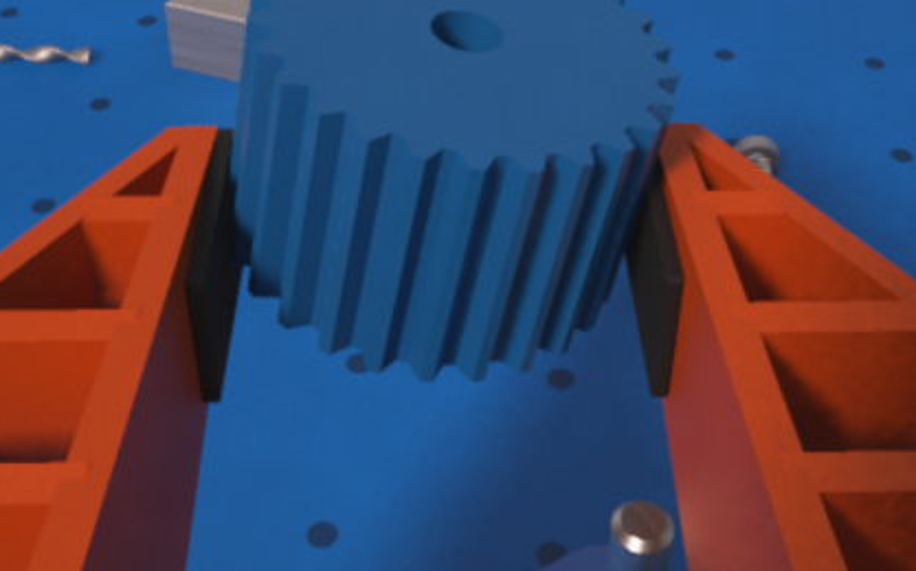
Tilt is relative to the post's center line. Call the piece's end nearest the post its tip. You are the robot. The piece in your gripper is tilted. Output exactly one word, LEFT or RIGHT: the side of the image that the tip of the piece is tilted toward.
LEFT
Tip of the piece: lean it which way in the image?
Right
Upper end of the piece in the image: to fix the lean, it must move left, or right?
left
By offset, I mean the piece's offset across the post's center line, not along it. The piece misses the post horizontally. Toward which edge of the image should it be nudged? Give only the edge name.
right
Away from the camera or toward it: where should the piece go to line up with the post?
Toward it
